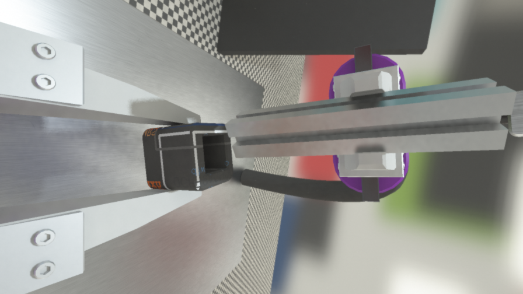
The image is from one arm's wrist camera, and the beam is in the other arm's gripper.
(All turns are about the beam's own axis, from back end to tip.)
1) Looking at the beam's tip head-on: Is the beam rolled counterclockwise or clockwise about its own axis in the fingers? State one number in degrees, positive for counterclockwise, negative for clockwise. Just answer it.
-23

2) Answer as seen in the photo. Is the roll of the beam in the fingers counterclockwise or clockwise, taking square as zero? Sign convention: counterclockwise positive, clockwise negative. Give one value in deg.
23

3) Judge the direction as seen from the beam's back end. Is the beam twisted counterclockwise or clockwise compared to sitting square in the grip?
Counterclockwise
